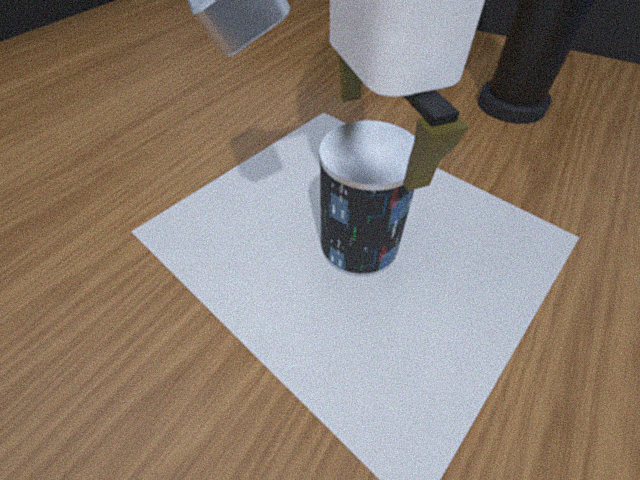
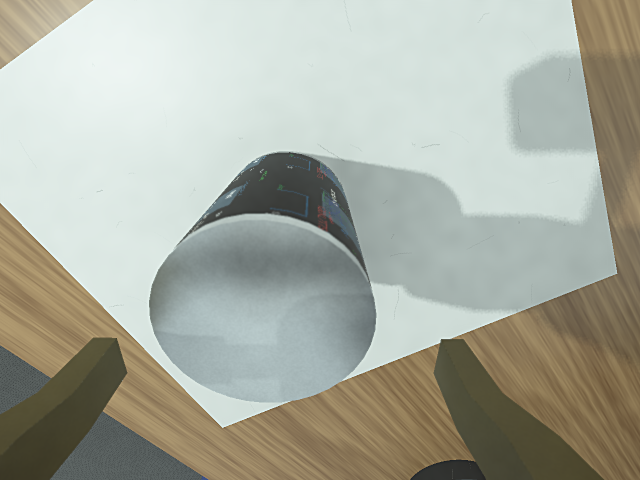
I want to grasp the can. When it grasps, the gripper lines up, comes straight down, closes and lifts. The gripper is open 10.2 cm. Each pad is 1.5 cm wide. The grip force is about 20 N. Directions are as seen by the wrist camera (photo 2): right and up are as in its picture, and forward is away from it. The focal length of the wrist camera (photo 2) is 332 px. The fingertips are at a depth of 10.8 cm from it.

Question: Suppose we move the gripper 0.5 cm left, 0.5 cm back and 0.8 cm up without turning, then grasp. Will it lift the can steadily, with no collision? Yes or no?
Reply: No

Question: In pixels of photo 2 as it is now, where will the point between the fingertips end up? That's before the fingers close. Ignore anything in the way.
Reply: [263, 337]

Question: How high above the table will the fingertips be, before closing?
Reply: 11.7 cm

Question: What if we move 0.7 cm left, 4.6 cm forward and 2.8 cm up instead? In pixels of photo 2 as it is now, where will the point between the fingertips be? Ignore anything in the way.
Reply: [276, 261]

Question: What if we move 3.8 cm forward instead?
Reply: [291, 326]
